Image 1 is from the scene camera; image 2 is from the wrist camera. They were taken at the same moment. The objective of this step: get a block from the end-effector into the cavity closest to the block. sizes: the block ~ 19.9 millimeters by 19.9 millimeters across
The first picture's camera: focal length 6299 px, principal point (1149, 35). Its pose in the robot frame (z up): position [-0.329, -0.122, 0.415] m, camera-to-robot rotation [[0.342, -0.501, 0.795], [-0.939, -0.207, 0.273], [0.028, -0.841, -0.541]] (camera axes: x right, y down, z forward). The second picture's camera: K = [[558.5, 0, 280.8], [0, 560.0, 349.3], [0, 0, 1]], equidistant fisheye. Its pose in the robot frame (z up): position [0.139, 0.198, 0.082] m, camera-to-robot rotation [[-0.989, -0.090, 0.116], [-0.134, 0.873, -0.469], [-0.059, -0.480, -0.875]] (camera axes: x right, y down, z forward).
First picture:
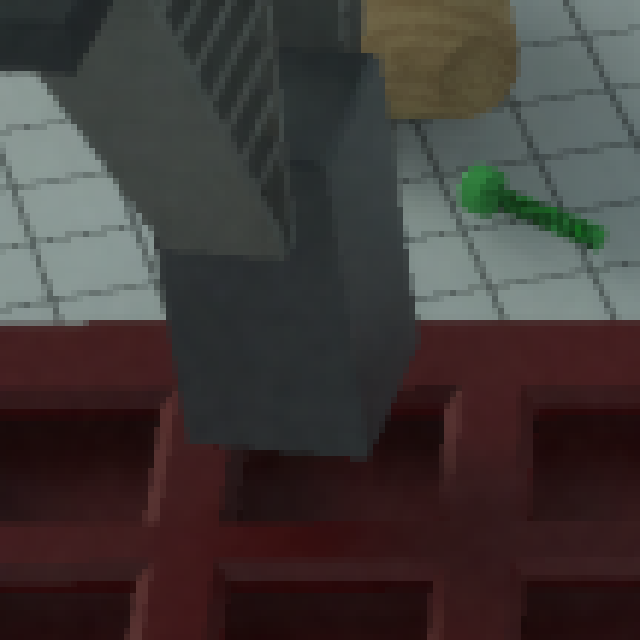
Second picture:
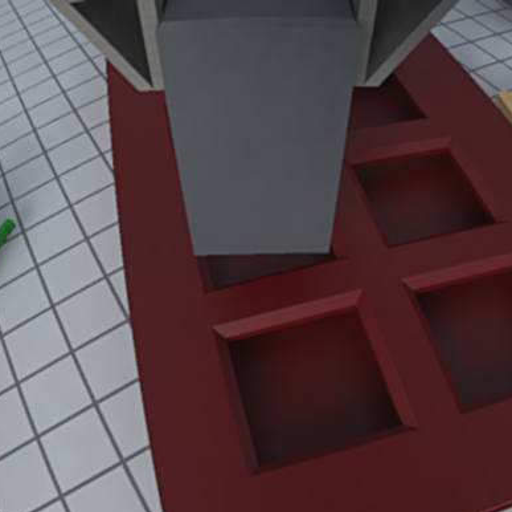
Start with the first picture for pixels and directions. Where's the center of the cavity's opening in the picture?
(342, 453)
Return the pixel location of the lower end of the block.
(305, 396)
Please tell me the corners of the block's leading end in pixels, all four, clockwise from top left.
(247, 335), (412, 349), (364, 459), (197, 444)
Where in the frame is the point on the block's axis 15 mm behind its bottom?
(288, 286)
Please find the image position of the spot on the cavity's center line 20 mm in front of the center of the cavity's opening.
(334, 301)
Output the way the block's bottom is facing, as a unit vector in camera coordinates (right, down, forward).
[0.04, 0.80, 0.59]
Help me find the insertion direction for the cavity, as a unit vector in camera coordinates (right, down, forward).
[-0.03, 0.84, 0.54]
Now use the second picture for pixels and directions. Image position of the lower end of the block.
(260, 205)
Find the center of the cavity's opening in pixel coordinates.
(259, 221)
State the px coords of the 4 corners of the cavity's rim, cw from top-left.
(191, 195), (301, 168), (337, 252), (212, 283)
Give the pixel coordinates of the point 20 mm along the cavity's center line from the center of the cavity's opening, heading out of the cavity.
(247, 131)
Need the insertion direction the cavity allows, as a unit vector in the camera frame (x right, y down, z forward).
[0.06, 0.48, 0.88]
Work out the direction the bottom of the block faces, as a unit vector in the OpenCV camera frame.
[-0.02, 0.44, 0.90]
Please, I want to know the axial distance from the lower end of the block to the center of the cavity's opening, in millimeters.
8 mm
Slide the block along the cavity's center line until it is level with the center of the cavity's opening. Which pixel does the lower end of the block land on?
(264, 236)
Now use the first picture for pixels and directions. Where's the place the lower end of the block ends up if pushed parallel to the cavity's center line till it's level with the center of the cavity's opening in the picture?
(308, 453)
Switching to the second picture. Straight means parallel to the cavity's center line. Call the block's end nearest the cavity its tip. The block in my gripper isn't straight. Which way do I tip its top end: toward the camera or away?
Away from the camera.
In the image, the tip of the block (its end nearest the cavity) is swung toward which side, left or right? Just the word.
left
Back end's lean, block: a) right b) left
a
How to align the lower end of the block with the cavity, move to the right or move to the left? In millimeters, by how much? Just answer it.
0 mm
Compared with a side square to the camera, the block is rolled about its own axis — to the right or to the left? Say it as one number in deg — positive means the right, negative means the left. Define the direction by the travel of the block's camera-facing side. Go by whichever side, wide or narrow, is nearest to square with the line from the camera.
0
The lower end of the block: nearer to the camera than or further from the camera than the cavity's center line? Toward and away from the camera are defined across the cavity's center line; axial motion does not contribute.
Nearer
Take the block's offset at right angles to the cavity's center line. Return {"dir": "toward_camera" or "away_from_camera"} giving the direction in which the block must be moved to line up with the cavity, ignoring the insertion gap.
{"dir": "away_from_camera"}
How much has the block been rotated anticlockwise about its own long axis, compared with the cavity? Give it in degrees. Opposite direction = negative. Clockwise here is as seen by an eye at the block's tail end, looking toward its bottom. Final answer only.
-13
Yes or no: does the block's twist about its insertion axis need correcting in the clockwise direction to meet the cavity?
No
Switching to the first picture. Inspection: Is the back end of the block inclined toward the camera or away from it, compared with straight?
The back end is inclined 3° toward the camera.
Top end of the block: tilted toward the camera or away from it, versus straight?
Toward
